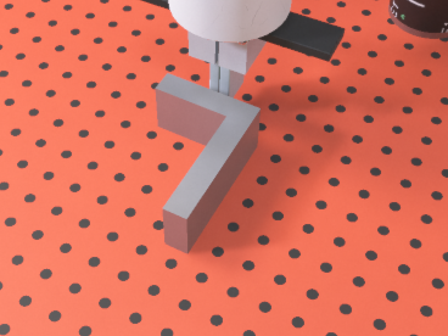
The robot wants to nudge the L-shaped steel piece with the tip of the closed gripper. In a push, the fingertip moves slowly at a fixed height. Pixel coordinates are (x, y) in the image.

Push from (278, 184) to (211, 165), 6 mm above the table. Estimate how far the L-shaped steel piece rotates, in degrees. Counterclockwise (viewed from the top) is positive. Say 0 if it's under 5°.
0
